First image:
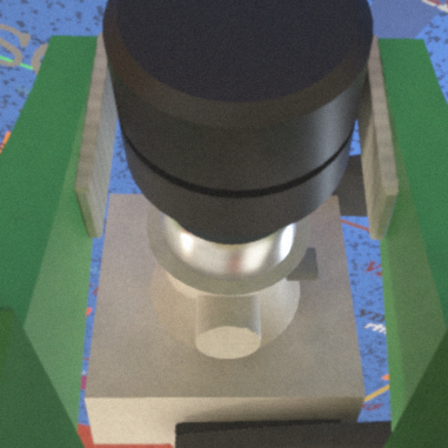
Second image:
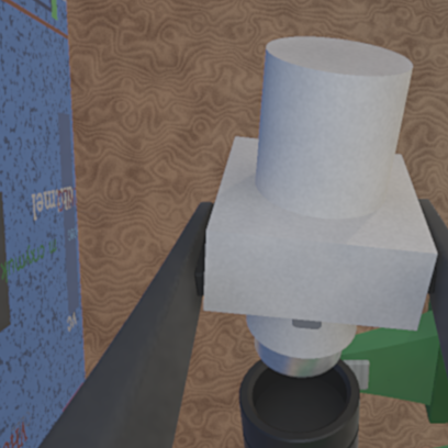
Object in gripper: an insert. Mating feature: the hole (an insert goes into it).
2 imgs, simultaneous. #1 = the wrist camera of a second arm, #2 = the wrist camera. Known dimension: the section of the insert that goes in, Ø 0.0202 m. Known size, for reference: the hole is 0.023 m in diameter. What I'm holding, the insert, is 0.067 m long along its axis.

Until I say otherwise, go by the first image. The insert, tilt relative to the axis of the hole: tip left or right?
Right
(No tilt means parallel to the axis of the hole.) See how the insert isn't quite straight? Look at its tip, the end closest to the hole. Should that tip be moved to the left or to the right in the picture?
Left
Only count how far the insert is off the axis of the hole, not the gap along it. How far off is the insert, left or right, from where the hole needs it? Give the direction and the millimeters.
0.9 mm left
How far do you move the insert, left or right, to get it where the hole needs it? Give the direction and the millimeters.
0.9 mm right
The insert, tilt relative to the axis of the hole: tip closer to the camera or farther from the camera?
Farther
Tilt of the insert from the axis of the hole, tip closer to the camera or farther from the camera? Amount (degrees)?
Farther, 8 degrees
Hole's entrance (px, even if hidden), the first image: (237, 136)
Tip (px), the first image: (230, 189)
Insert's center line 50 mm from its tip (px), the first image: (221, 358)
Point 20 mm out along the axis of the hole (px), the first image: (236, 213)
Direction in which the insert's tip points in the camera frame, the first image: [0.05, -0.72, -0.69]
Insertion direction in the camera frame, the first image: [0.01, -0.62, -0.79]
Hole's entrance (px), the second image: (299, 389)
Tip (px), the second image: (297, 346)
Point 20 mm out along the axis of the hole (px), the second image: (297, 326)
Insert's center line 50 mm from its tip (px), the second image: (326, 146)
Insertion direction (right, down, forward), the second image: [0.02, 0.86, 0.51]
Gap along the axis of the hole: 13.2 mm
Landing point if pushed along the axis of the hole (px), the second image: (299, 386)
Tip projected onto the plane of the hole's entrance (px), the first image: (230, 136)
